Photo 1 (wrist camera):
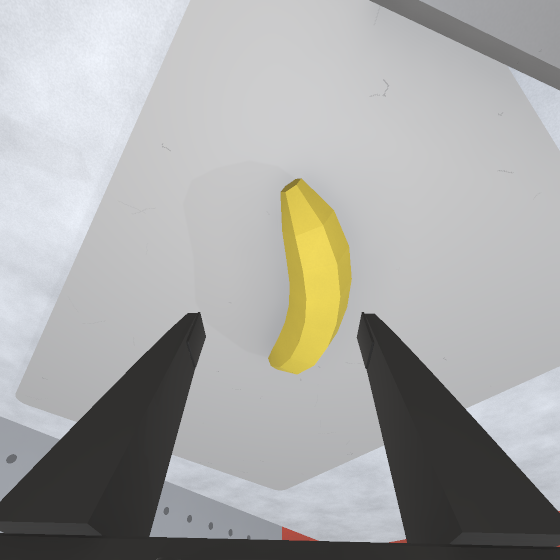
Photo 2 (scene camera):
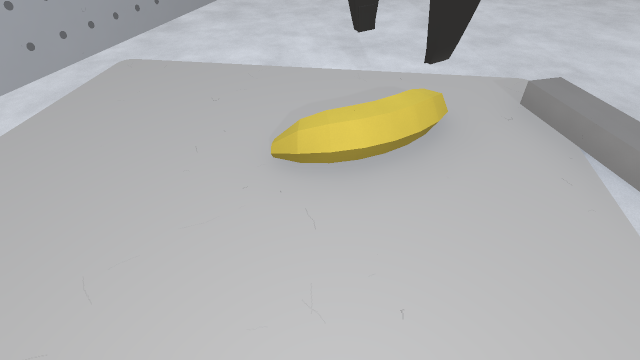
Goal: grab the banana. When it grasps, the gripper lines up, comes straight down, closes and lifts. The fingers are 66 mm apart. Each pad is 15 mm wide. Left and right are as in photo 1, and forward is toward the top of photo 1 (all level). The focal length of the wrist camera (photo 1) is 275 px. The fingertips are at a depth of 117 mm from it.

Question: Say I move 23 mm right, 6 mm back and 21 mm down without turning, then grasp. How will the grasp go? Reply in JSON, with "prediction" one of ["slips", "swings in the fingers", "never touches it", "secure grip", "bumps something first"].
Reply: {"prediction": "never touches it"}

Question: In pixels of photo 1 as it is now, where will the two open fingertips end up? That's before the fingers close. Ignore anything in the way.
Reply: [261, 304] and [394, 304]

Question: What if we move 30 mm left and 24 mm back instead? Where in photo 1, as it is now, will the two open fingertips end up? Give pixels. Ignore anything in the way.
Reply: [149, 360] and [287, 361]

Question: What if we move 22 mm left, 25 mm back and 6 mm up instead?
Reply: [162, 372] and [305, 373]

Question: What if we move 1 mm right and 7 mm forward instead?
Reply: [201, 311] and [363, 312]

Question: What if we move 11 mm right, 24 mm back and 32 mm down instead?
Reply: [242, 317] and [359, 317]
